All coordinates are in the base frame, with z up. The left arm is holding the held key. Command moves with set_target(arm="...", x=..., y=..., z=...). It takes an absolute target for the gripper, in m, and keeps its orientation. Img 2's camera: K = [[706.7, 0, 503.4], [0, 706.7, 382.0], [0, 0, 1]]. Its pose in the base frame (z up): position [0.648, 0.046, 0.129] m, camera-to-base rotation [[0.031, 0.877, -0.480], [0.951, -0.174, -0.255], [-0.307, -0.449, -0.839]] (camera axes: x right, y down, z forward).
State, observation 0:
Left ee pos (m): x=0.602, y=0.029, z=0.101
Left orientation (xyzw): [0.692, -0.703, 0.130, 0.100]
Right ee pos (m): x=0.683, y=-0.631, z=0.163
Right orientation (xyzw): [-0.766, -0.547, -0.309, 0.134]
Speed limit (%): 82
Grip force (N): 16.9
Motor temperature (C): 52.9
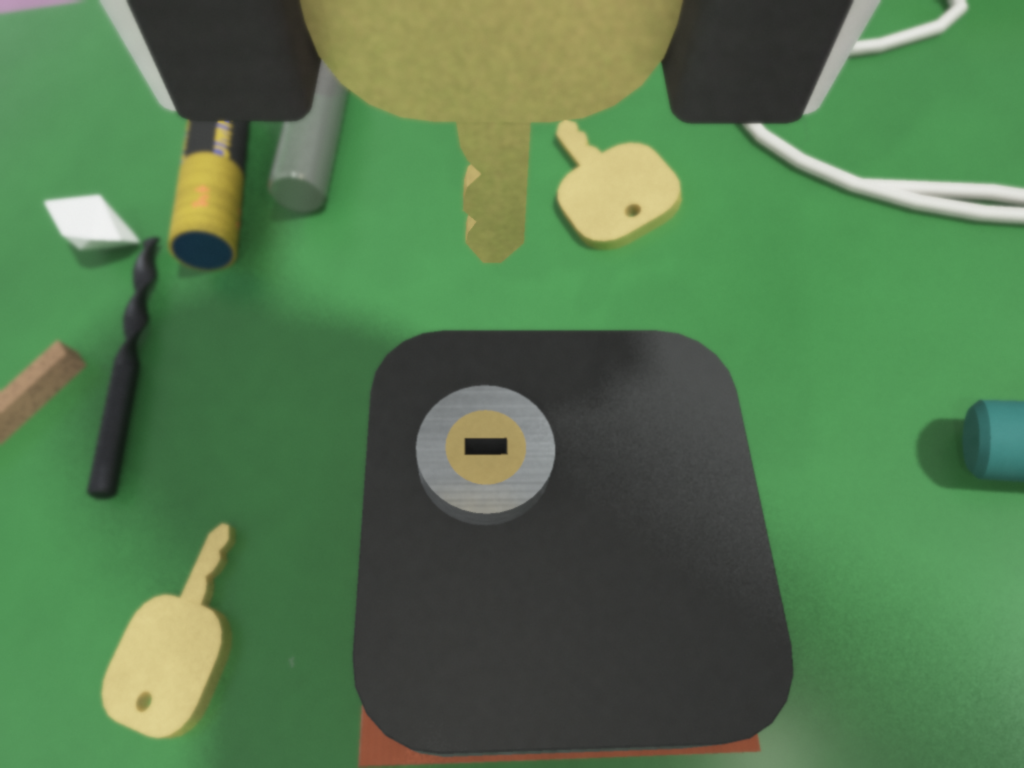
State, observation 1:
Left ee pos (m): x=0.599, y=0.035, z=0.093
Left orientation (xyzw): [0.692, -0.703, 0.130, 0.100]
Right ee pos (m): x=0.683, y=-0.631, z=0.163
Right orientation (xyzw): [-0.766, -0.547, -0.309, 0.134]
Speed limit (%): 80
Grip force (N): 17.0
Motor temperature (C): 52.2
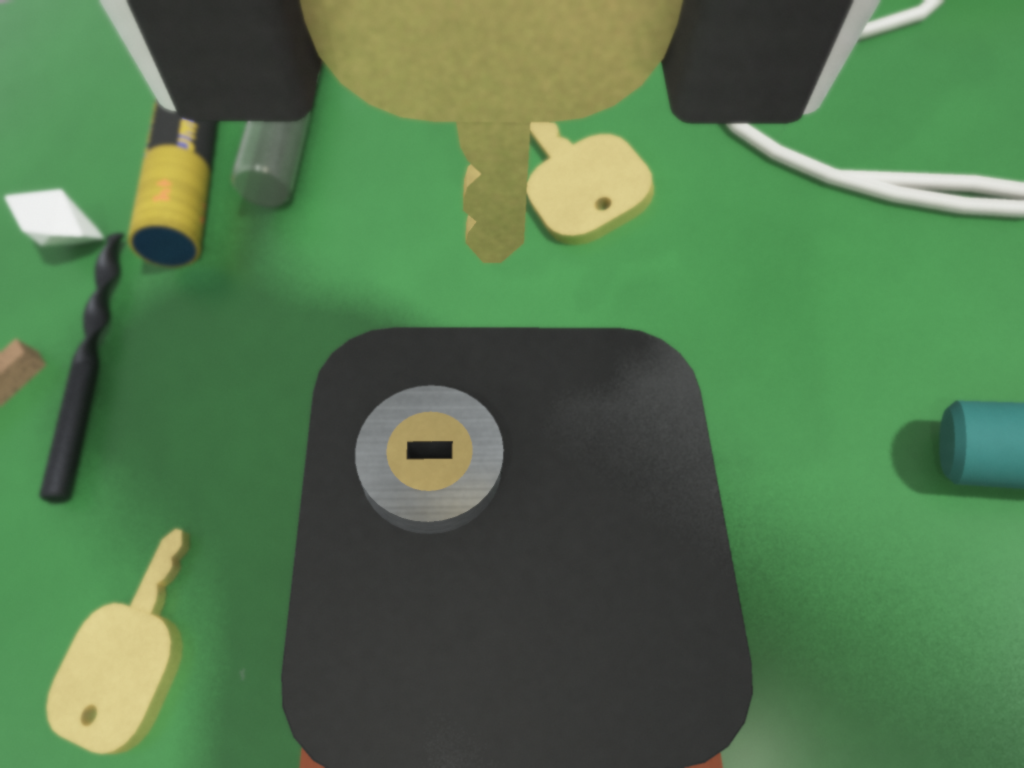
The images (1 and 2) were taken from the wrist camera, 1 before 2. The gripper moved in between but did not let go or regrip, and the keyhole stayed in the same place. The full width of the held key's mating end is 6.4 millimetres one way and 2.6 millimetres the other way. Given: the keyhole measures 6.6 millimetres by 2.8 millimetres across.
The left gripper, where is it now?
x=0.599, y=0.035, z=0.093

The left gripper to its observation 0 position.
set_target(arm="left", x=0.602, y=0.029, z=0.101)

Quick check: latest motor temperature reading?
52.2 C
